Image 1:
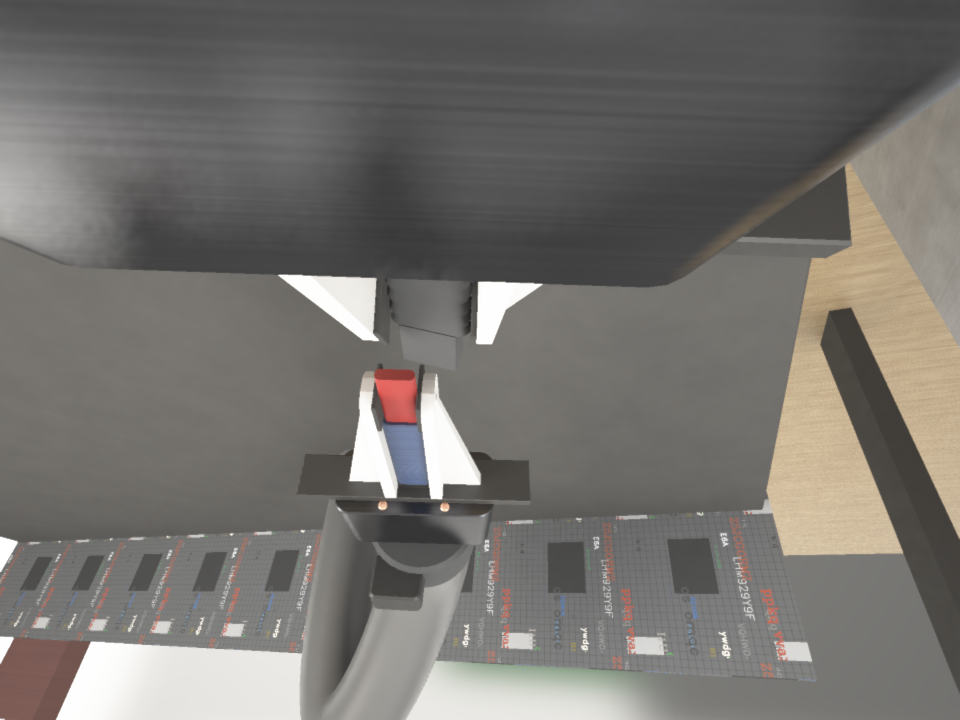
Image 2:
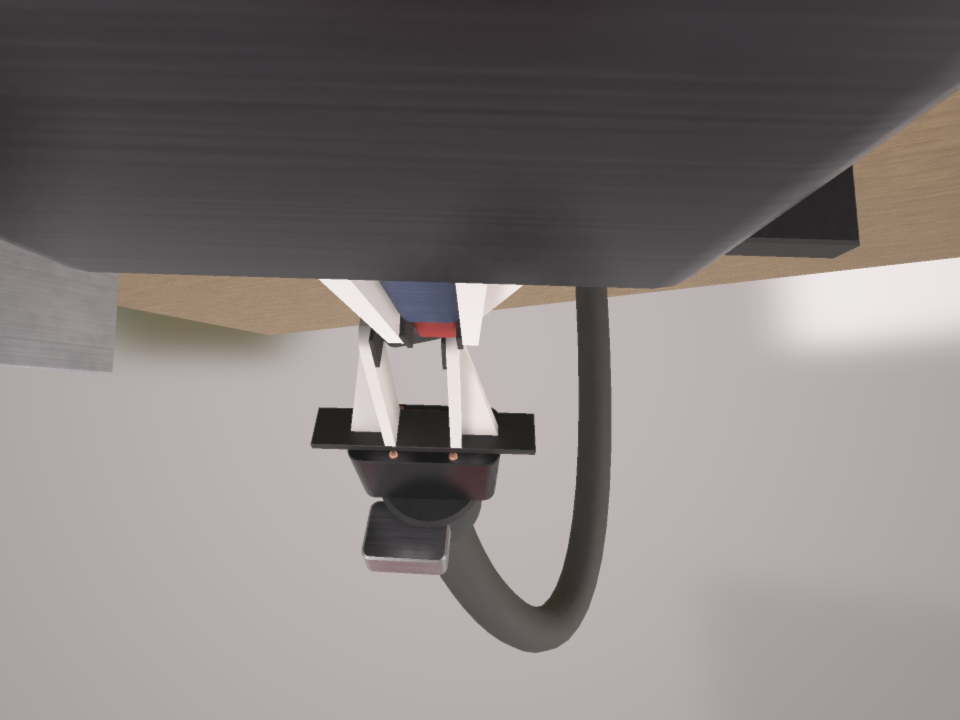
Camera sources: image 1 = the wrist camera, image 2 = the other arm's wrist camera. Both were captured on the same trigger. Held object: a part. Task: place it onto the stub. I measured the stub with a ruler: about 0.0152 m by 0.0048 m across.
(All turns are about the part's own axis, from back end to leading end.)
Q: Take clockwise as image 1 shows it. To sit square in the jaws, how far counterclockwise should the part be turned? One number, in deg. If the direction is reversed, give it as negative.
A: 13.2
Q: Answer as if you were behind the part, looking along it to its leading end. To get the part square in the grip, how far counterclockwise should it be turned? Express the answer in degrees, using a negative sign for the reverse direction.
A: 13.2
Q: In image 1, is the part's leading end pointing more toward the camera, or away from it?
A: away
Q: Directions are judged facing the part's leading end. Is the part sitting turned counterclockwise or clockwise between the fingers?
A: counterclockwise
